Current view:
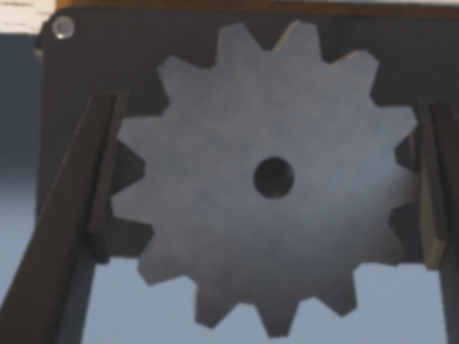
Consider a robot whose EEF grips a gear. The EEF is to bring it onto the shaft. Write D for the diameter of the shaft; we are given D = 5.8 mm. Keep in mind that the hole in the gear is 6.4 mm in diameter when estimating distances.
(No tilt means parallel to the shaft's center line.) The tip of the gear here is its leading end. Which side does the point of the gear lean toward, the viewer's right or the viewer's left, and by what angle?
The viewer's left, 8°

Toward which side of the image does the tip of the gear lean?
Left
